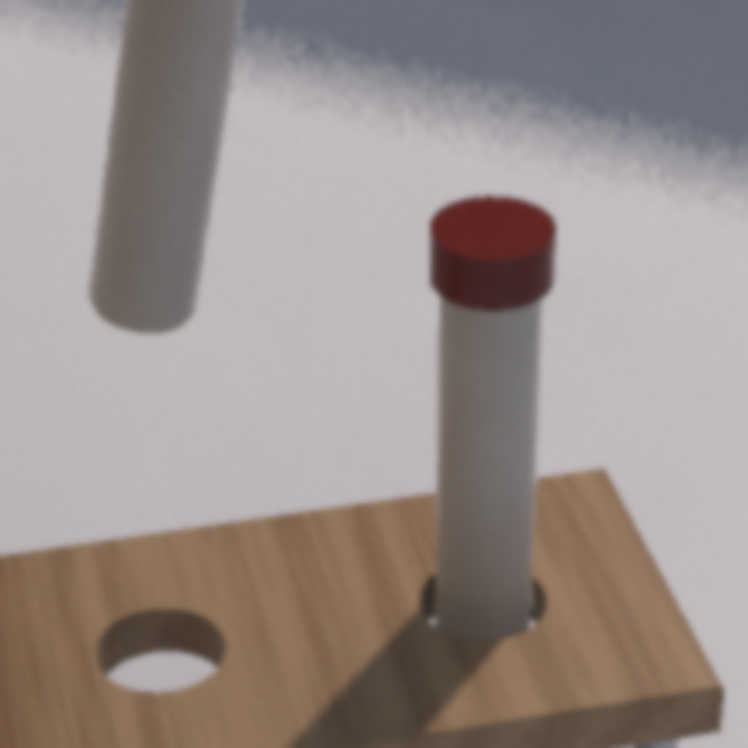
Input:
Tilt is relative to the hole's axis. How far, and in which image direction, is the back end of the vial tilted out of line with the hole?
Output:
10.3° to the right
